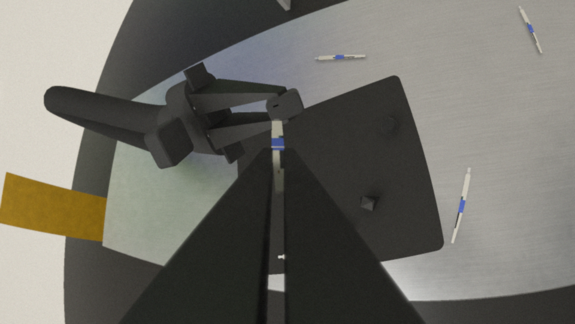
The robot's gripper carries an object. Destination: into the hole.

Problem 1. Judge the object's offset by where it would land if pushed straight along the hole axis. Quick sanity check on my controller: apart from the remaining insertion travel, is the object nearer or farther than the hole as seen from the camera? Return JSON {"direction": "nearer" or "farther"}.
{"direction": "farther"}
